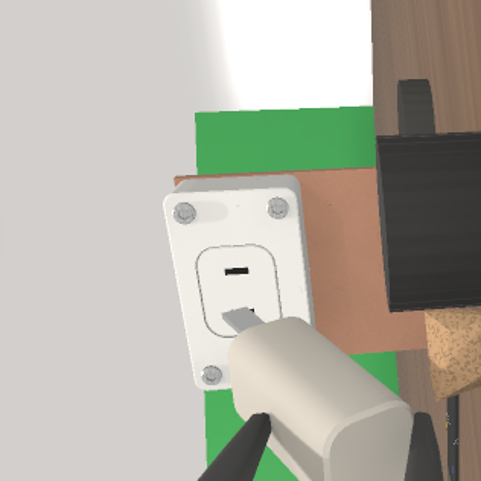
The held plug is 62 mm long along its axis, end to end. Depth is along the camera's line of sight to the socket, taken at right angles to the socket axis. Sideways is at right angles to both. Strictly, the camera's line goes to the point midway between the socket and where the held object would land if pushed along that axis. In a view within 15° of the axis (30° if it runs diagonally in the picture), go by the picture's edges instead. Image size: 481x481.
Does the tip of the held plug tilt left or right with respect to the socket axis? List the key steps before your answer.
Tip at (236, 334)
50 mm back along its center line: (341, 433)
If it were straight, that would be at (205, 429)
The difference has a component of 131.3 px right
At about 5.19 px/mm, that's 131.3 / 5.19 = 25.3 mm
Its back end leans asin(25.3 / 50) = 30° that way, so its tip points left
=> Left
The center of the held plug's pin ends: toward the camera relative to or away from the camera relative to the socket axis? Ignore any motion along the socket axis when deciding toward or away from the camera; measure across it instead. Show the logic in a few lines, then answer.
Tip at (236, 334), socket at (239, 292)
Gap along the axis ≈ 42.0 mm
Pushed straight in, it lands at (253, 283)
Its miss has a component of 12.2 px toward the camera
Scale that way ≈ 3.22 px/mm
Offset = 12.2 / 3.22 = 3.8 mm
=> Toward
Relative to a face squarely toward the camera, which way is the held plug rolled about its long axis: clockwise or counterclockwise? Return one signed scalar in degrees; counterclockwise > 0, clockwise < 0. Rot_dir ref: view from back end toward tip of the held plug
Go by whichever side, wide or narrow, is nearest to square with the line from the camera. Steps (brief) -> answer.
Across its tip, its midline runs from (224, 338) to (248, 331)
Square to the camera, that would run from (227, 344) to (246, 325)
So it's rolled about 33° clockwise
=> -33
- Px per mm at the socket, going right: 3.6
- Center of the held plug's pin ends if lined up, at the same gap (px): (220, 344)
